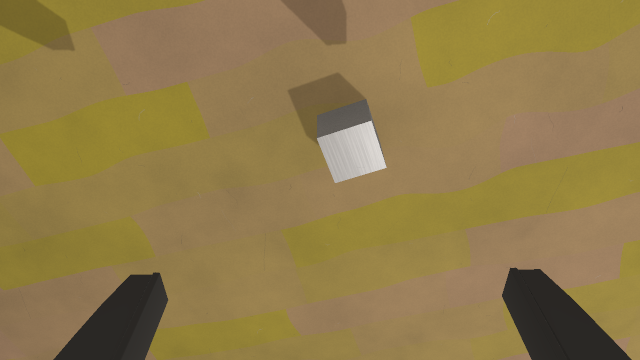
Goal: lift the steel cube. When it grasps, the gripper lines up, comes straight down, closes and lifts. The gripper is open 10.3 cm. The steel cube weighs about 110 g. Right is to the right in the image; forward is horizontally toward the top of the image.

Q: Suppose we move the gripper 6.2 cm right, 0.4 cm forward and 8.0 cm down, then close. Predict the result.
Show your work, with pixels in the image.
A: Open fingertips: [353, 150] and [579, 146]
Their height above the table: 1.6 cm
Way in: a finger hits the steel cube at [350, 170].
Answer: A finger hits the steel cube on the way in.
